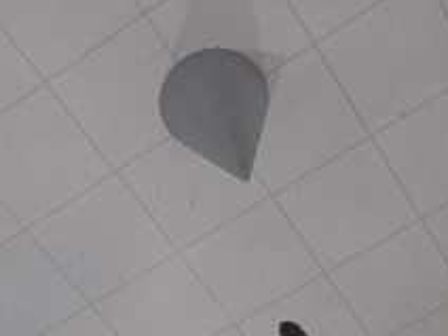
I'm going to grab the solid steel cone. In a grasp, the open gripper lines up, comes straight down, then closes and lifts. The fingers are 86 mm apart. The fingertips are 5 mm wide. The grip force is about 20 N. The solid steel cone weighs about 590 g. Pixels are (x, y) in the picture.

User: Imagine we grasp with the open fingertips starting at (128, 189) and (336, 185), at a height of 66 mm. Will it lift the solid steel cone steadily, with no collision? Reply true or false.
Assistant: false
